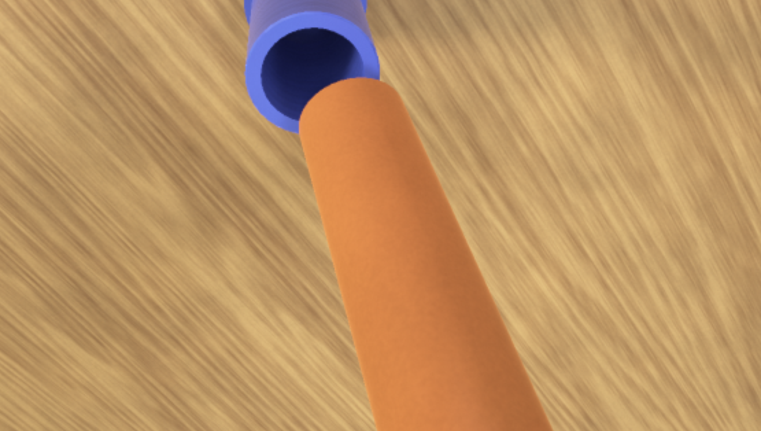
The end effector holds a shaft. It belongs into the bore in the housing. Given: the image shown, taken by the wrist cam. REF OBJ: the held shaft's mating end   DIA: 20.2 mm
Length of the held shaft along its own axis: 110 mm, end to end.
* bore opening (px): x=312, y=76
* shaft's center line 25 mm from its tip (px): x=384, y=213
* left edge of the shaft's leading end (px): x=306, y=126
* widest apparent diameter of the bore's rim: 104 px
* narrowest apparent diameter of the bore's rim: 94 px
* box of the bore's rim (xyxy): [261, 27, 364, 122]
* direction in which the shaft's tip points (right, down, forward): [-0.18, -0.61, 0.77]
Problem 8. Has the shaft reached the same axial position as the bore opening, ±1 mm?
no
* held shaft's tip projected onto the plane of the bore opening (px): x=346, y=93
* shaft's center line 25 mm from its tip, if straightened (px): x=364, y=191
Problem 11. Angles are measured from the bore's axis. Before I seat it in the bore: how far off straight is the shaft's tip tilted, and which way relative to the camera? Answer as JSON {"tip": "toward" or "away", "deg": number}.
{"tip": "toward", "deg": 12}
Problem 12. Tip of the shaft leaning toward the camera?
Yes
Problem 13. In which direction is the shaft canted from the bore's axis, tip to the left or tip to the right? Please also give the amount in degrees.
left, 7 degrees
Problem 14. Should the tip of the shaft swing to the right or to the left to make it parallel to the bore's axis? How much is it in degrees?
right, 7 degrees
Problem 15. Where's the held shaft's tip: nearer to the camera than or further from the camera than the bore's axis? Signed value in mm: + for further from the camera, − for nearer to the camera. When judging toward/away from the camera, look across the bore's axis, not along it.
4.7
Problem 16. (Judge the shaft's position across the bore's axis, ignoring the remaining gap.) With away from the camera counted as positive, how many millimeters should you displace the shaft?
-4.7 mm
